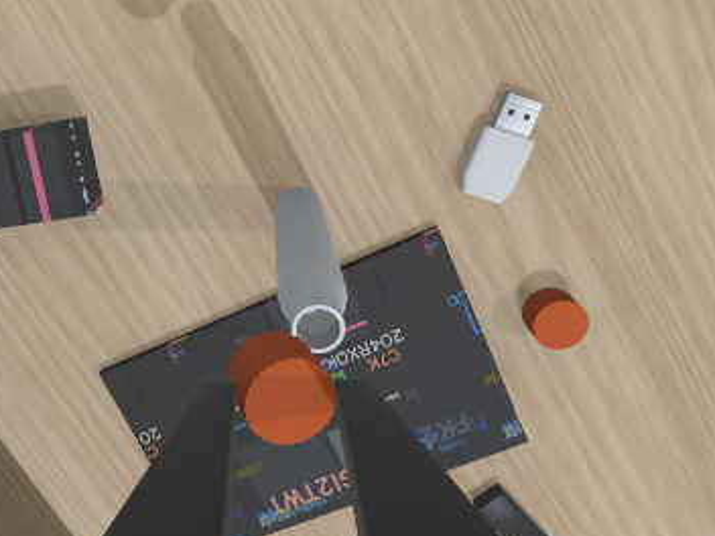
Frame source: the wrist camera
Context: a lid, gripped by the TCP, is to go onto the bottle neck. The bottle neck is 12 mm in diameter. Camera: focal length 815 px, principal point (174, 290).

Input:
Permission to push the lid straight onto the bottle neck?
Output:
No. Swing the lid's rear end 16° left, pivoting on its leading end. Shift the lid 11 mm right and 1 mm closer to the camera. Then push it straight on.
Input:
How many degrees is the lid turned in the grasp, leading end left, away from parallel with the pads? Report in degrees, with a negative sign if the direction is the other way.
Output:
16
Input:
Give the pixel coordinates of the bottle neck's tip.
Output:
(318, 329)
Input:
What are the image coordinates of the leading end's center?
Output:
(270, 372)
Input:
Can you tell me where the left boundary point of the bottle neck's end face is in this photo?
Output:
(291, 331)
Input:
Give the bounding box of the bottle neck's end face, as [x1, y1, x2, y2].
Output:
[291, 304, 345, 353]
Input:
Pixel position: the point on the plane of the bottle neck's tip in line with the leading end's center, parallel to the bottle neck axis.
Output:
(270, 336)
